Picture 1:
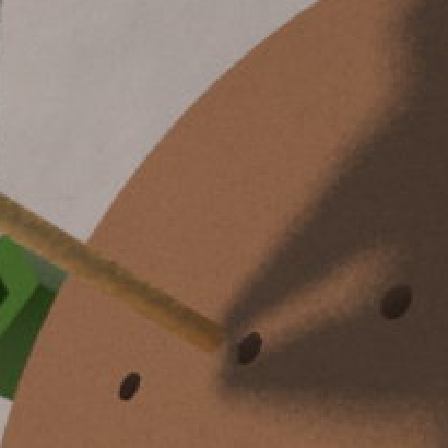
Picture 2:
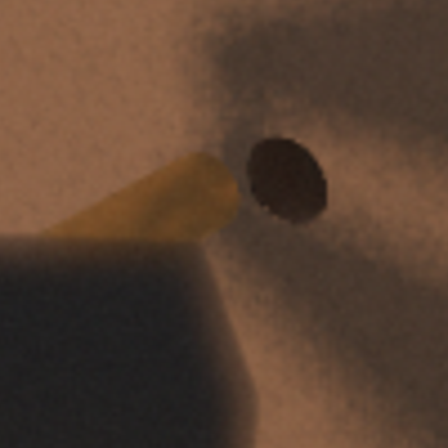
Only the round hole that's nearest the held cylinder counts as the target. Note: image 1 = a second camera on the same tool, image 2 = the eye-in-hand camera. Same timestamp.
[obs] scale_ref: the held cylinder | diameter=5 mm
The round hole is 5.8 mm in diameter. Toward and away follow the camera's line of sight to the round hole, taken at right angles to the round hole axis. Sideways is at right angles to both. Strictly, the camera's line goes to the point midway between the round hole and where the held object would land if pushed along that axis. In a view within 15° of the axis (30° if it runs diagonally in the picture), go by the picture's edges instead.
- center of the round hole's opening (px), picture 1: (248, 348)
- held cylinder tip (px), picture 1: (214, 339)
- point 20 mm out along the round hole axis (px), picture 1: (163, 295)
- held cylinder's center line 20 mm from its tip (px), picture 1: (121, 284)
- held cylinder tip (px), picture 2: (206, 189)
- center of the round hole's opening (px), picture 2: (286, 181)
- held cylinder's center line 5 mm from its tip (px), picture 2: (161, 214)
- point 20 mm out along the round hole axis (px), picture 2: (118, 304)
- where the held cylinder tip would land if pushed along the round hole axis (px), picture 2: (248, 160)
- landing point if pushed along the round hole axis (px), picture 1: (236, 352)
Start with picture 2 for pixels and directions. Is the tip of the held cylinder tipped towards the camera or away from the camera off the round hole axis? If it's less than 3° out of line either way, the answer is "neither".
neither
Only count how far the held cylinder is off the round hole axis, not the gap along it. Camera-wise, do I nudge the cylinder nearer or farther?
nearer
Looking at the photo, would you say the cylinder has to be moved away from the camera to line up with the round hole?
No
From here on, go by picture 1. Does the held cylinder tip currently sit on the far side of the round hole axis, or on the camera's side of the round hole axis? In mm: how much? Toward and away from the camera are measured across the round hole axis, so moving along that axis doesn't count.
2.3 mm to the far side
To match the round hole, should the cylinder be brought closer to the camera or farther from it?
Closer
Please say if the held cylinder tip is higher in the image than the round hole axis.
no
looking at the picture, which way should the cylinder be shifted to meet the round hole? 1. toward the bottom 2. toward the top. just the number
2
